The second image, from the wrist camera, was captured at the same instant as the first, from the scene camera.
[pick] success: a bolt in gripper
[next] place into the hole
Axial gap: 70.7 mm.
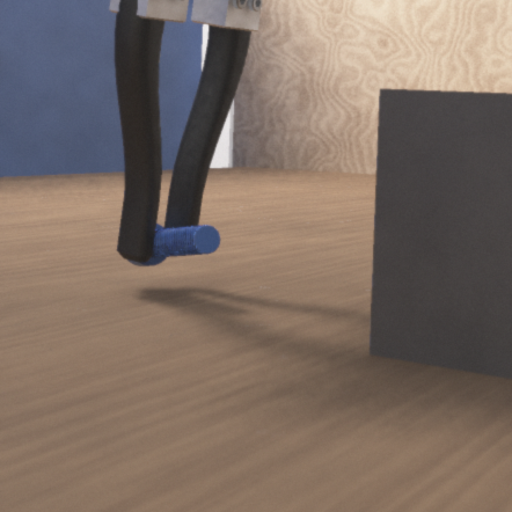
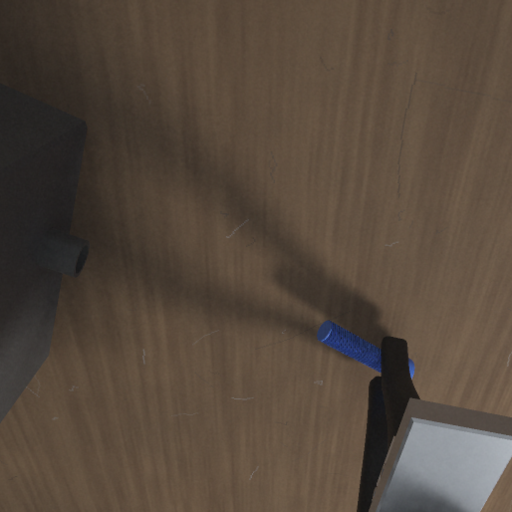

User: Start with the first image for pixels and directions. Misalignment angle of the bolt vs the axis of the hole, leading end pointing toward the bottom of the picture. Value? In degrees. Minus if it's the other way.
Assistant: -6

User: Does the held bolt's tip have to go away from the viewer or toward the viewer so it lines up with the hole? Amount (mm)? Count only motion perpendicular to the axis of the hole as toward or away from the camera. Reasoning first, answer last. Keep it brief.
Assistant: The first image: leading end at [207, 239], hole at [426, 257]
The second image: leading end at [323, 330], hole at [81, 259]
Let g be the gap along the axis, d the offset away from the first image's camera, and s the offset downward in the first image
s ≈ 2.1 mm
In the first image it looks 57.6 mm out along the axis: 0.78 g - 0.62 d = 57.6
In the second image it looks 69.2 mm out along the axis: 0.98 g + 0.13 d + 0.15 s = 69.2
Solving: g = 70.8 mm, d = -3.8 mm
Final answer: 3.8 mm away

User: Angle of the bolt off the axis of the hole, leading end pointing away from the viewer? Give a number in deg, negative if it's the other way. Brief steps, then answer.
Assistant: Leading end at [207, 239]
30 mm back along its center line: [155, 243]
If it were straight, that would be at [131, 230]
The difference has a component of 22.7 px away from the viewer
At about 2.91 px/mm, that's 22.7 / 2.91 = 7.8 mm
Its tail end leans asin(7.8 / 30) = 15° that way, so its leading end points toward the viewer
Final answer: -15
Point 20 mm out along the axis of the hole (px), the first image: [362, 250]
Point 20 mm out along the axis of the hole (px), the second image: [158, 285]
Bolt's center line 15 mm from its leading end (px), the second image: [357, 348]
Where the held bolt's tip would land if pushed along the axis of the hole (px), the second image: [86, 245]
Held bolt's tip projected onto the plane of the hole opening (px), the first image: [416, 265]

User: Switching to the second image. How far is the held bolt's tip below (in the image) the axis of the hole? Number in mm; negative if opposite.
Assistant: -3.9

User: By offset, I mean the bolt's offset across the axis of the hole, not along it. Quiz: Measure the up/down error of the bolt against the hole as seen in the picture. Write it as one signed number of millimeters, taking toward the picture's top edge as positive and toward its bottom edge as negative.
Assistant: +3.9 mm

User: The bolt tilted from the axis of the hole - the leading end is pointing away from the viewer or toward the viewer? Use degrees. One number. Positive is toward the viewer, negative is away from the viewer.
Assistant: 14

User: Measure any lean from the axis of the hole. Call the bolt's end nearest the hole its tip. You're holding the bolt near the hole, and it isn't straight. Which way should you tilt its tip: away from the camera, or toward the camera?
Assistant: away
